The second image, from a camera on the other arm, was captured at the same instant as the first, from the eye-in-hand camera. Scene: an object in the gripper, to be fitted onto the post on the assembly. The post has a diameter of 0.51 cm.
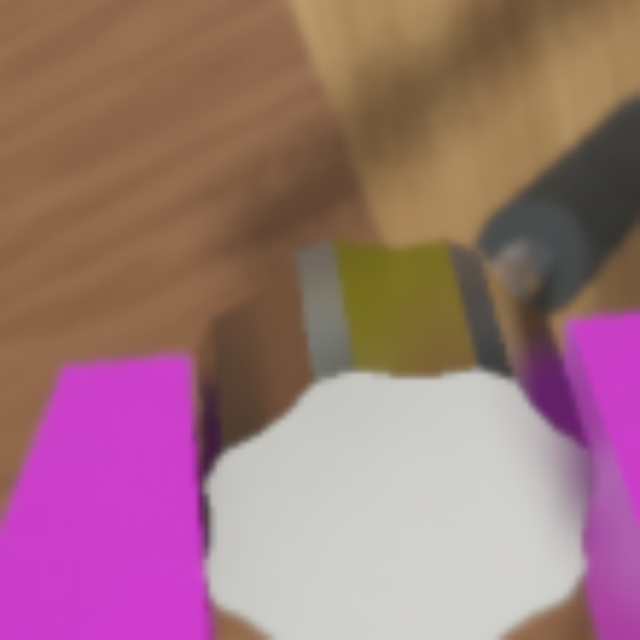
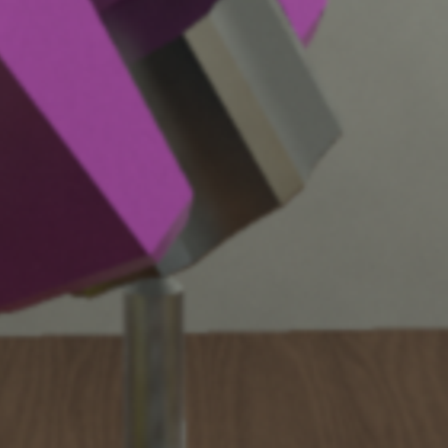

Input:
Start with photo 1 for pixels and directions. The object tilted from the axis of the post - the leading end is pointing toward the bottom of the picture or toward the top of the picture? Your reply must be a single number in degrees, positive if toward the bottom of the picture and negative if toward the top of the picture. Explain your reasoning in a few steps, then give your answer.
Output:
Leading end at (374, 388)
10 mm back along its center line: (391, 478)
If it were straight, that would be at (332, 429)
The difference has a component of 50.6 px toward the bottom of the picture
At about 14.37 px/mm, that's 50.6 / 14.37 = 3.5 mm
Its back end leans asin(3.5 / 10) = 20° that way, so its leading end points toward the top of the picture
=> -20

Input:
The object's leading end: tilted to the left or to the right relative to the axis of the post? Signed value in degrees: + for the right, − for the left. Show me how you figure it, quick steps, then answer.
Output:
Leading end at (374, 388)
10 mm back along its center line: (391, 478)
If it were straight, that would be at (332, 429)
The difference has a component of 52.8 px to the right
At about 14.54 px/mm, that's 52.8 / 14.54 = 3.6 mm
Its back end leans asin(3.6 / 10) = 21° that way, so its leading end points to the left
=> -21

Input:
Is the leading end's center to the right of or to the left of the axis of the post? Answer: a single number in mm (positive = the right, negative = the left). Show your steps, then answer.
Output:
Leading end at (374, 388), post at (354, 441)
Gap along the axis ≈ 7.3 mm
Pushed straight on, it lands at (402, 361)
Its miss has a component of 48.3 px to the right
Scale that way ≈ 13.06 px/mm
Offset = 48.3 / 13.06 = 3.7 mm
=> 3.7

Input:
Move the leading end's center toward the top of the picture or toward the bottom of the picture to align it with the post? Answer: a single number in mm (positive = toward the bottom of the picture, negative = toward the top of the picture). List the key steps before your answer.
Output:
Leading end at (374, 388), post at (354, 441)
Gap along the axis ≈ 7.3 mm
Pushed straight on, it lands at (402, 361)
Its miss has a component of 84.4 px toward the top of the picture
Scale that way ≈ 12.97 px/mm
Offset = 84.4 / 12.97 = 6.5 mm
=> 6.5

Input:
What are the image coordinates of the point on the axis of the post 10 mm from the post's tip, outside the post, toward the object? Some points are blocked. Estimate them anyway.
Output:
(313, 483)

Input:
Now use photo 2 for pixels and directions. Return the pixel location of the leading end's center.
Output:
(201, 198)

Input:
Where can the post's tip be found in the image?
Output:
(153, 274)

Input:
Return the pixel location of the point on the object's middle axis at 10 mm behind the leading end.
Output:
(140, 93)

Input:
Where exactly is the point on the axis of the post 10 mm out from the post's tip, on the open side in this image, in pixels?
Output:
(152, 154)

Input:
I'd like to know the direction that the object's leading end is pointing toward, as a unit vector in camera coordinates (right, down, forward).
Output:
[0.48, 0.87, 0.11]

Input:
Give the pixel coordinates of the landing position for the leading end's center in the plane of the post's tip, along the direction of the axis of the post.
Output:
(202, 290)

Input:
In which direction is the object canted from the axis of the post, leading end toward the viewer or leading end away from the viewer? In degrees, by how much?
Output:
Away, 10 degrees

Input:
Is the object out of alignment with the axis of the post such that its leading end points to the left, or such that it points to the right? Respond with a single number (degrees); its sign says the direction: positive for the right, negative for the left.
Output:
29

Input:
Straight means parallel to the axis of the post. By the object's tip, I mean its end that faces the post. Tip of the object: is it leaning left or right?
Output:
Right.
